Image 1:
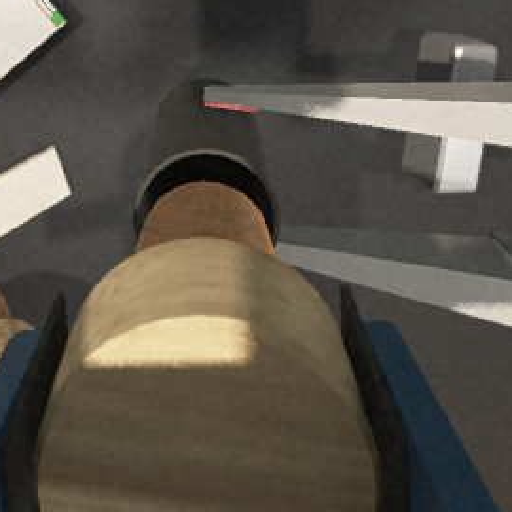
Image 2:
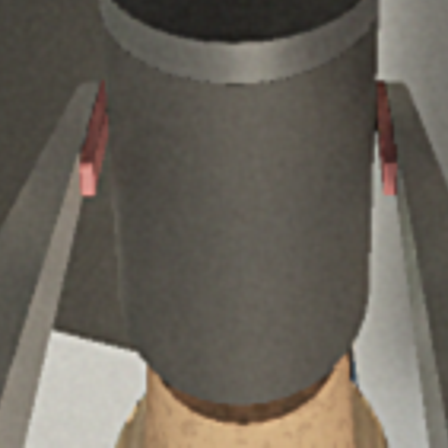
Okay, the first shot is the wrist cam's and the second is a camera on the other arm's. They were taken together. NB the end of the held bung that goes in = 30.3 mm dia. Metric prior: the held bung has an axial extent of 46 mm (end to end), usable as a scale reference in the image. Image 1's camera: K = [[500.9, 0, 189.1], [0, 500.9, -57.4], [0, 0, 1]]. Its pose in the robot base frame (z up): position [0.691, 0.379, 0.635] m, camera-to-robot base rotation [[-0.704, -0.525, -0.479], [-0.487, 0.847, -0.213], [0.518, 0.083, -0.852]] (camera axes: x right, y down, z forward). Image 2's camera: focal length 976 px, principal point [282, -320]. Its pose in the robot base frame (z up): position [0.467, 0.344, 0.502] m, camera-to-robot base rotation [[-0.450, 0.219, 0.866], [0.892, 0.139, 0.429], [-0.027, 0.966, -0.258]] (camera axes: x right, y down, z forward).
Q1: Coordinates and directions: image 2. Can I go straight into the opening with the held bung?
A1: Yes. It's lined up and straight, so push it straight in.
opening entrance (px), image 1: [206, 220]
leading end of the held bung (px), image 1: [205, 244]
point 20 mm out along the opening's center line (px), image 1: [206, 284]
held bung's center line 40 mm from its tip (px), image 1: [205, 443]
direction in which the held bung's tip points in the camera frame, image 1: [0.03, -0.05, 1.00]
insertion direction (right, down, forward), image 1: [0.03, -0.04, 1.00]
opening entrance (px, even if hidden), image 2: [245, 278]
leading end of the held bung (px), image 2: [246, 322]
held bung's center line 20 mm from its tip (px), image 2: [249, 427]
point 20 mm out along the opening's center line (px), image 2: [246, 387]
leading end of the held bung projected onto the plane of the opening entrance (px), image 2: [246, 277]
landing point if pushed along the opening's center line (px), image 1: [205, 221]
